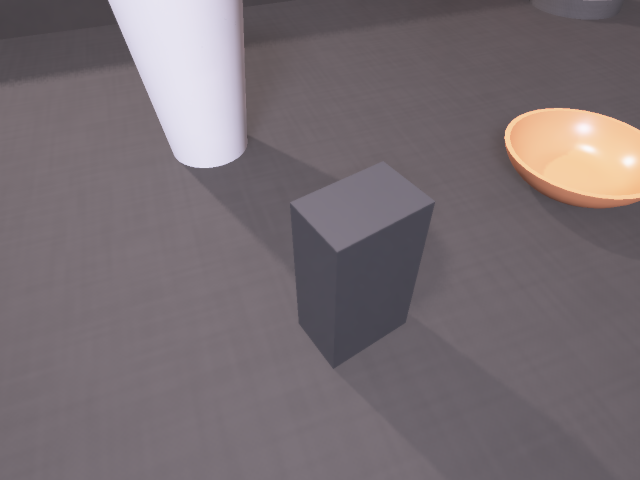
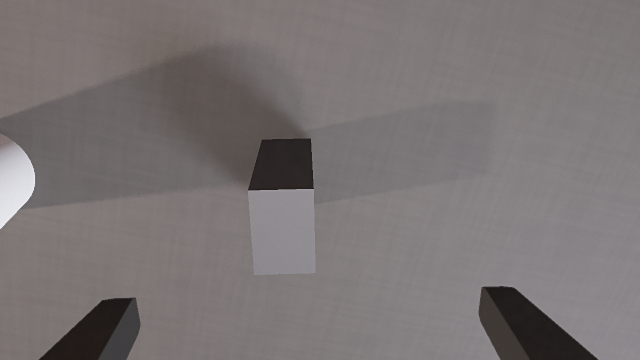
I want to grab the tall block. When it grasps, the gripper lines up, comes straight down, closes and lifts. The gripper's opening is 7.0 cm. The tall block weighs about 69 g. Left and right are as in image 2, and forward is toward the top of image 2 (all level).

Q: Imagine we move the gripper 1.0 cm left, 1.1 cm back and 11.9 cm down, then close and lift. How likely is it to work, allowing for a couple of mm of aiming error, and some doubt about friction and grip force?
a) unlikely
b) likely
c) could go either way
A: c

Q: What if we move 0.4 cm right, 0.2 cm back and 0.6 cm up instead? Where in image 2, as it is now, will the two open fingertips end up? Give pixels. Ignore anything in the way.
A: [150, 335] and [507, 323]
